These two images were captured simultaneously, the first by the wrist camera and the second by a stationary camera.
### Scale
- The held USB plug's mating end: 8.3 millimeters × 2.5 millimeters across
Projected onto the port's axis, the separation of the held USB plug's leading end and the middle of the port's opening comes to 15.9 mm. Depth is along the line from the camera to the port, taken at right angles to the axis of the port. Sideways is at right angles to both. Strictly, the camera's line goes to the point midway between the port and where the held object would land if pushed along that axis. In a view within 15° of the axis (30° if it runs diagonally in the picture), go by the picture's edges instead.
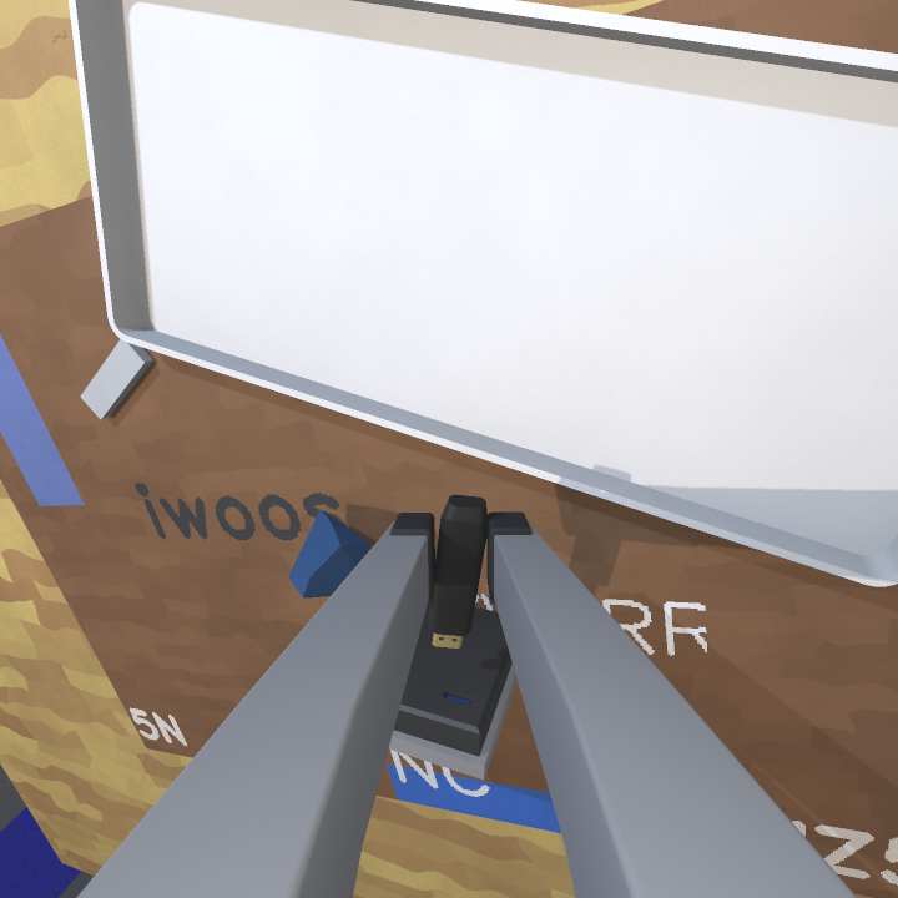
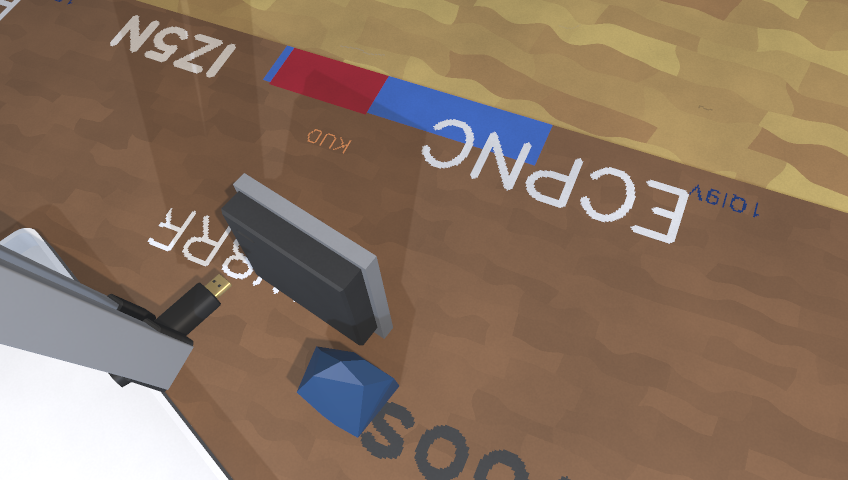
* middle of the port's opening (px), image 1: (457, 697)
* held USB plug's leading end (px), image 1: (446, 644)
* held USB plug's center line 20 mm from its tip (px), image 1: (454, 589)
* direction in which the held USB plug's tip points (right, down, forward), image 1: [-0.11, 0.88, 0.47]
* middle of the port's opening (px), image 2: (245, 236)
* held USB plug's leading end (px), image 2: (225, 279)
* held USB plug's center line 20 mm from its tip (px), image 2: (180, 319)
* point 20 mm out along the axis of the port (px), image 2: (205, 277)
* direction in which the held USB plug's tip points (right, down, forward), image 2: [0.68, -0.66, 0.33]
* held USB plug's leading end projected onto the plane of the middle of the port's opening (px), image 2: (256, 246)
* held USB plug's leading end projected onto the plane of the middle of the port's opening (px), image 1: (447, 685)
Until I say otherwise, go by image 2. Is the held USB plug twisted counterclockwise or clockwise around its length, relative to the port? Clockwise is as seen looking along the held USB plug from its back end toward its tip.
counterclockwise
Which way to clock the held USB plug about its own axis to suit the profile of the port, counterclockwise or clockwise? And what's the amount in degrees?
clockwise, 19 degrees
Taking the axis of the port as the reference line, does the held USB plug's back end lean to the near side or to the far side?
far side
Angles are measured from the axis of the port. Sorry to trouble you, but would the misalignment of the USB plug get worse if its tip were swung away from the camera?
No
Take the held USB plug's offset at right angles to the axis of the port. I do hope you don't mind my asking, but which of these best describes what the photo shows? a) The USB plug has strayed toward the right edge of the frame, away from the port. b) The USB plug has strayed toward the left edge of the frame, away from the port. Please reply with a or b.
a
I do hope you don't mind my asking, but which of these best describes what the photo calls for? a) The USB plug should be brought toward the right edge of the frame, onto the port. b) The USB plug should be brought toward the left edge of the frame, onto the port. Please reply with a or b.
b
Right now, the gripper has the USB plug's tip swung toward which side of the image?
Right
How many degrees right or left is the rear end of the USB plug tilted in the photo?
6° left.
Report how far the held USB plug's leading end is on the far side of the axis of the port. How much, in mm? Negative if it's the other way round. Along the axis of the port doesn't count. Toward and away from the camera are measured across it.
0.4
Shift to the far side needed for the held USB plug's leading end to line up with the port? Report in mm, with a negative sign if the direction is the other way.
-0.4
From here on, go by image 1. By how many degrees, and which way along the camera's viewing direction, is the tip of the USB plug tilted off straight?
2° away from the camera
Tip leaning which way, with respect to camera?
Away from the camera.
